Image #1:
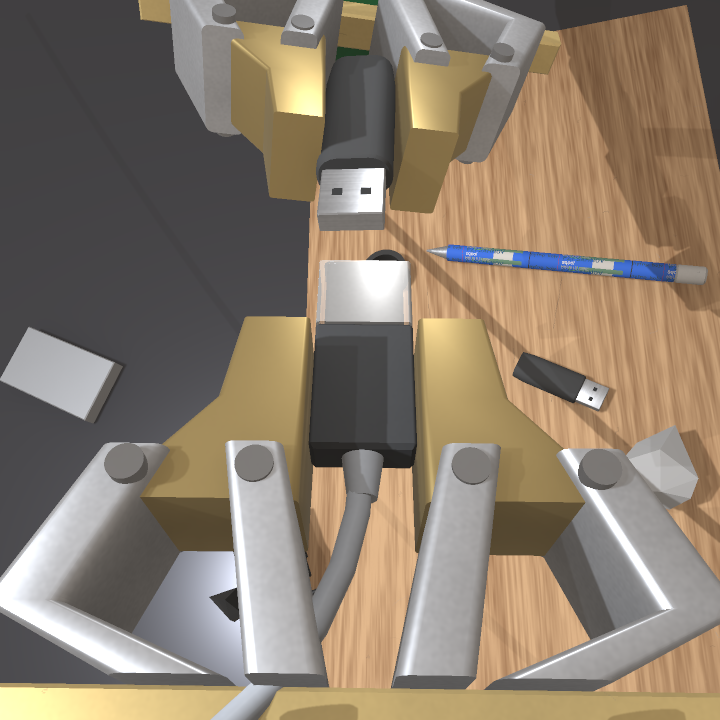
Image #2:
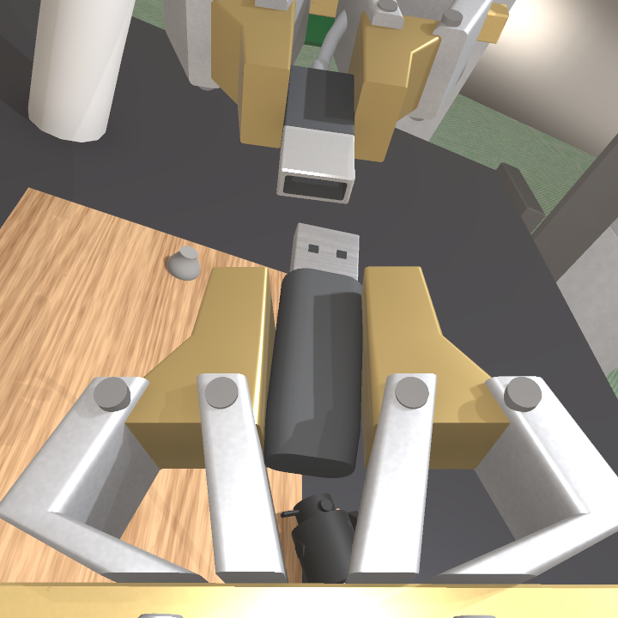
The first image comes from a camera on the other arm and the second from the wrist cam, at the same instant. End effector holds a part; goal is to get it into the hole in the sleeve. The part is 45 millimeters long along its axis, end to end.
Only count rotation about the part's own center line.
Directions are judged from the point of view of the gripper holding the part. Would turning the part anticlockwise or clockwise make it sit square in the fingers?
anticlockwise
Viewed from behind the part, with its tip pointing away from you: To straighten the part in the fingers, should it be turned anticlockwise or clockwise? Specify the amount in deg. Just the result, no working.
anticlockwise, 13°
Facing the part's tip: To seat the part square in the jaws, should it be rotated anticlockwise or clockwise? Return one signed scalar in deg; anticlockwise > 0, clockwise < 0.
-13
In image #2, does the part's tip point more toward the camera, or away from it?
away
